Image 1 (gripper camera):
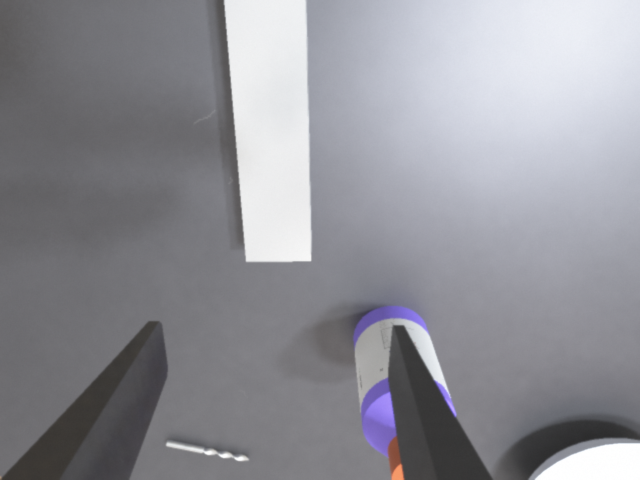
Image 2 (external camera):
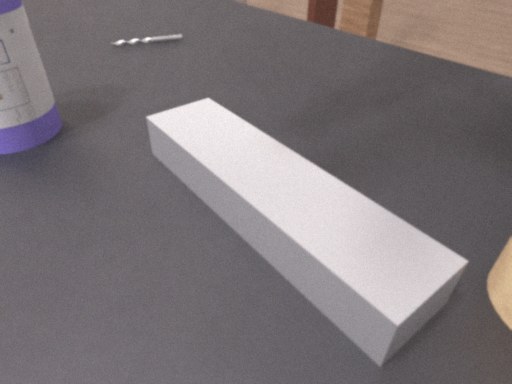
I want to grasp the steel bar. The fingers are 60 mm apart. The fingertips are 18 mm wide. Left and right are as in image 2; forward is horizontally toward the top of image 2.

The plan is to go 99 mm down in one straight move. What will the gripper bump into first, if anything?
Nothing
